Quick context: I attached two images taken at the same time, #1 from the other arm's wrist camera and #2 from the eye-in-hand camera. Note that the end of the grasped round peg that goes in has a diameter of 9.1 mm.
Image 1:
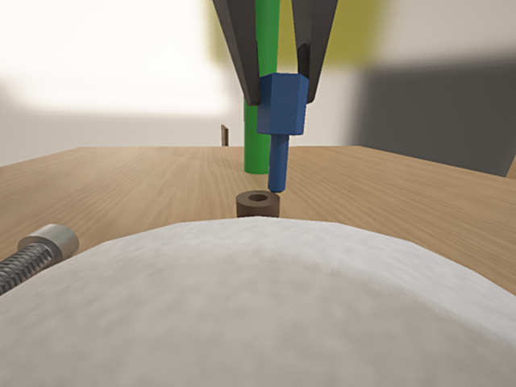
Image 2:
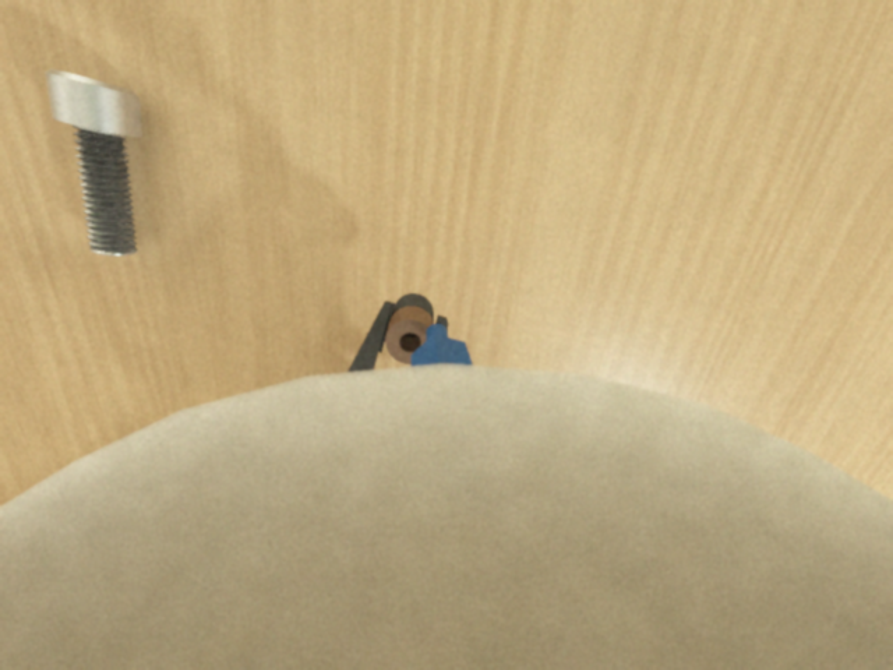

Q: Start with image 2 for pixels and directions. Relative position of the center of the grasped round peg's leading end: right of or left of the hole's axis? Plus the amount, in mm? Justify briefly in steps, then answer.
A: Tip at [436, 332], hole at [410, 342]
Gap along the axis ≈ 0.3 mm
Pushed straight in, it lands at [436, 332]
Its miss has a component of 25.8 px right
Scale that way ≈ 2.33 px/mm
Offset = 25.8 / 2.33 = 11.1 mm
So: 11.1 mm right
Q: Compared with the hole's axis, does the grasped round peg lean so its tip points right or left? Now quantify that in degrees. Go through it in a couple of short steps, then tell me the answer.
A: Tip at [436, 332]
20 mm back along its center line: [439, 351]
If it were straight, that would be at [437, 353]
The difference has a component of 2.3 px right
At about 2.65 px/mm, that's 2.3 / 2.65 = 0.9 mm
Its rear end leans asin(0.9 / 20) = 3° that way, so its tip points left
So: 3° left
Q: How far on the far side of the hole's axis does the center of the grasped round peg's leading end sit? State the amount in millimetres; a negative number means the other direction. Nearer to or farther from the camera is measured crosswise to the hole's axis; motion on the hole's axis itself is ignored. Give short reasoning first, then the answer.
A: Image 2: tip at [436, 332], hole at [410, 342]
Image 1: tip at [276, 191], hole at [257, 197]
Let g be the gap along the axis, d the offset away from image 2's camera, and s the offset to the right in image 2
s ≈ 11.1 mm
In image 2 it looks -5.7 mm out along the axis: 0.42 g + 0.9 d - 0.08 s = -5.7
In image 1 it looks 3.2 mm out along the axis: 0.93 g - 0.36 d + 0.09 s = 3.2
Solving: g = 0.3 mm, d = -5.5 mm
So: -5.5
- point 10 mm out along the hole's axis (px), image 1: [257, 177]
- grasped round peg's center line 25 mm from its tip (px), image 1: [279, 141]
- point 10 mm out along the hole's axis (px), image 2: [409, 353]
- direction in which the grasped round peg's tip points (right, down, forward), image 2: [-0.09, -0.37, 0.92]
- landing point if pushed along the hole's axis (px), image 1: [276, 191]
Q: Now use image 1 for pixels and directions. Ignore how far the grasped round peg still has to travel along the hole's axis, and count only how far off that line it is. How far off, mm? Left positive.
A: -9.0 mm
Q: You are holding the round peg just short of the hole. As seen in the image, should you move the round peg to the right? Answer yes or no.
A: No
